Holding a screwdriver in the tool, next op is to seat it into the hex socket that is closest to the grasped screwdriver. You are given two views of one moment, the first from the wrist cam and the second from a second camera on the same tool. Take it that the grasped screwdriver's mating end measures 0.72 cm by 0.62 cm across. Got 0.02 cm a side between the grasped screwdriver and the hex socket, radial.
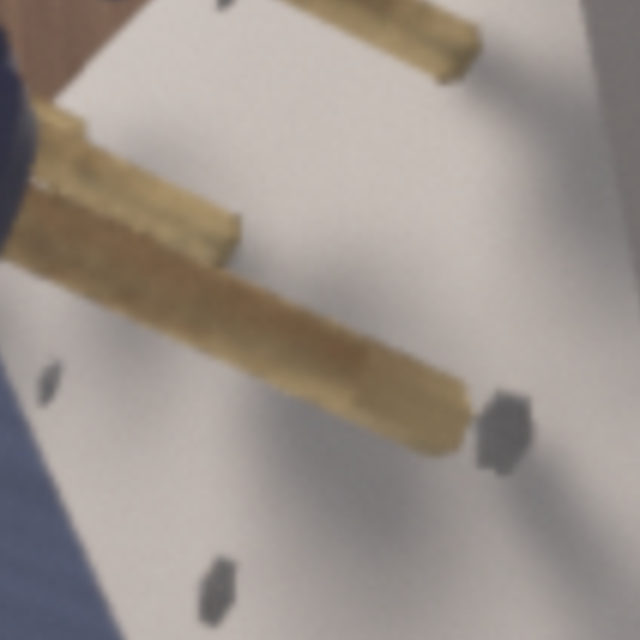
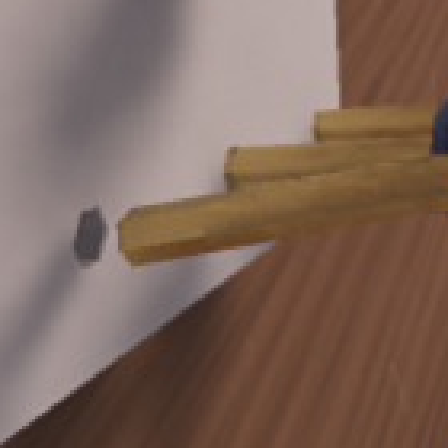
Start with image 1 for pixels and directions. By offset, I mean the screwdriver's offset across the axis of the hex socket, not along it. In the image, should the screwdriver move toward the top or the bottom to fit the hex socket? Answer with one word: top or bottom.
top
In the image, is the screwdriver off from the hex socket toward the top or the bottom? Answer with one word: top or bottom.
bottom
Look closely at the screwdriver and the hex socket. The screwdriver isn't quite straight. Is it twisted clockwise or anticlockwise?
anticlockwise
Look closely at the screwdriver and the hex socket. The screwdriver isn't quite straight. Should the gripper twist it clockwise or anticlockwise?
clockwise
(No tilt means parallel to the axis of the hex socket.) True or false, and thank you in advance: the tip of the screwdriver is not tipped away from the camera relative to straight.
True
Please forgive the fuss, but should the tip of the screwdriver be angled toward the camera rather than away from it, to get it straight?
No
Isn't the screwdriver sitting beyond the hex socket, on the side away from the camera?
No
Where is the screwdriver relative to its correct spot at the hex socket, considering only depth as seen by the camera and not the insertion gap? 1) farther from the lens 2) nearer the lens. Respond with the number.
2
